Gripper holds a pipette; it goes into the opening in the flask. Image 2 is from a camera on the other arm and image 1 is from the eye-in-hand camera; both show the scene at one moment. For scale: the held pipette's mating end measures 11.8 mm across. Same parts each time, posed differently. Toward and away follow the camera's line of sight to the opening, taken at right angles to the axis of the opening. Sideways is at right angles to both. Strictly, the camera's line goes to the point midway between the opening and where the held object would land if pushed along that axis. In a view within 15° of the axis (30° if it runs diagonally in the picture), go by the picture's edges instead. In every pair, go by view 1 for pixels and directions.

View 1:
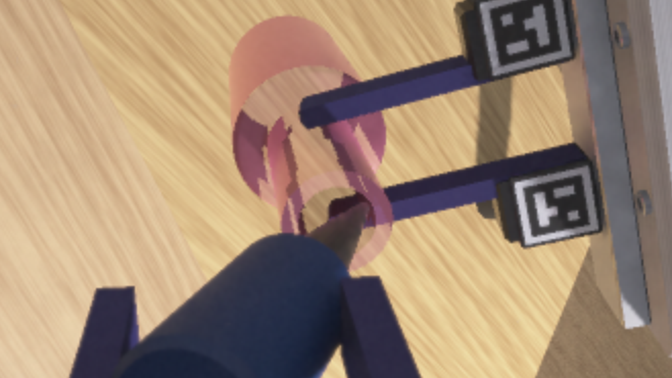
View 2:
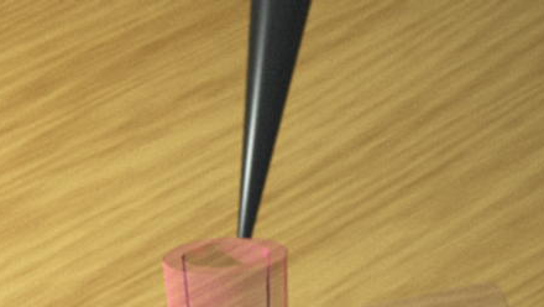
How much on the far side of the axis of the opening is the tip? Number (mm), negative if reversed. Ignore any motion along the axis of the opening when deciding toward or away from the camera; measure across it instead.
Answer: -2.7
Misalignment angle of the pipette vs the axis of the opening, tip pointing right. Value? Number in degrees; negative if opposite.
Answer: 16
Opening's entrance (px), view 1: (336, 223)
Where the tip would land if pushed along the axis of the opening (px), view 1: (359, 200)

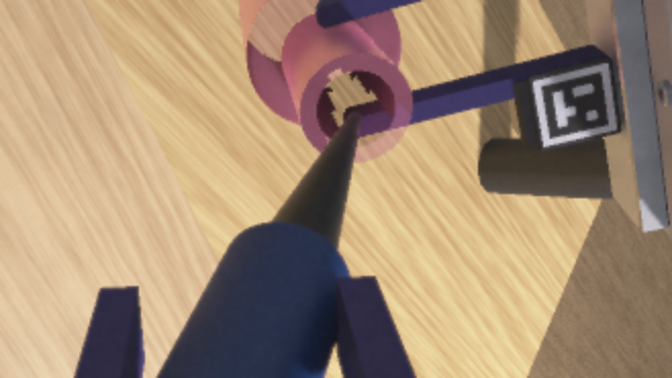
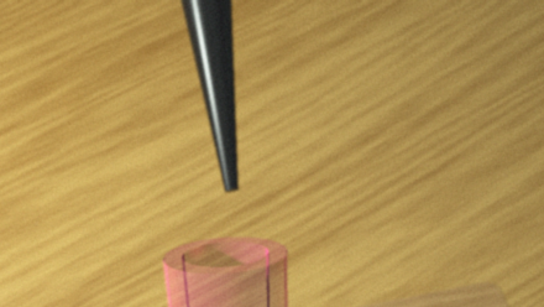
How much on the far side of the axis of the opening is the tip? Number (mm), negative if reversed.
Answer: -2.0
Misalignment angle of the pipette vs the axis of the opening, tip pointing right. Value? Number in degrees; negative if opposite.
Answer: 21
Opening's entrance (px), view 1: (355, 109)
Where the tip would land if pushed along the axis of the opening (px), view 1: (347, 102)

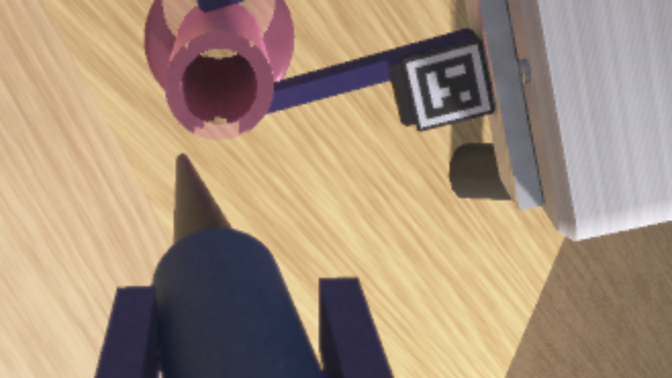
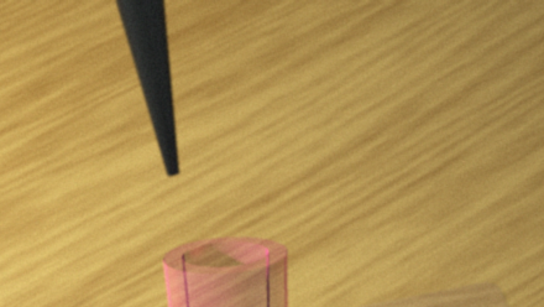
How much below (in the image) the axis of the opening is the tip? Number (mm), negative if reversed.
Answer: 10.9
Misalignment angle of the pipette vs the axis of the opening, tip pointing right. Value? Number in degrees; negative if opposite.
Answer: -7
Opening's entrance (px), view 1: (219, 87)
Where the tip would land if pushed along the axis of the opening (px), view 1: (184, 141)
